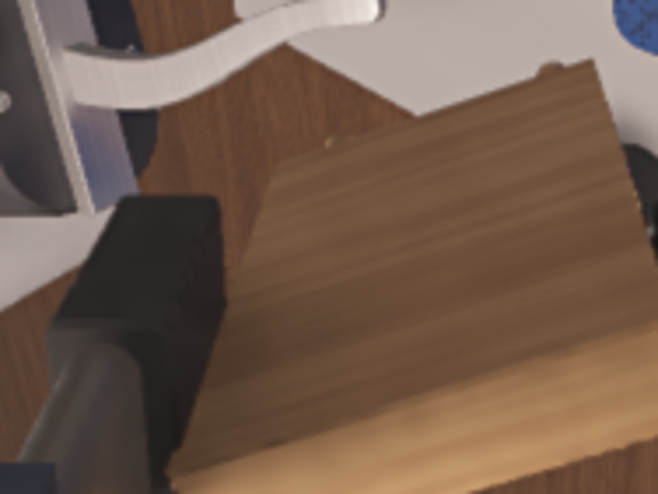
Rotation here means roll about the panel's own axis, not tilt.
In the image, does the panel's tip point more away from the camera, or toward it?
Away

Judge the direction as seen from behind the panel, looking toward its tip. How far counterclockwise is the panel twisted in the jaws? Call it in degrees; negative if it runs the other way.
20

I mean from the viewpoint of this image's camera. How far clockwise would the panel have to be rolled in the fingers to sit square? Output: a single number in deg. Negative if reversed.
20

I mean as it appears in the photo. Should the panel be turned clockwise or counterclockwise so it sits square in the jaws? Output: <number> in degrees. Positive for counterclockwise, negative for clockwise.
-20

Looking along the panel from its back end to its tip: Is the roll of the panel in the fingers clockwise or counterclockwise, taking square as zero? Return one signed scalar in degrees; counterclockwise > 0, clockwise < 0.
20
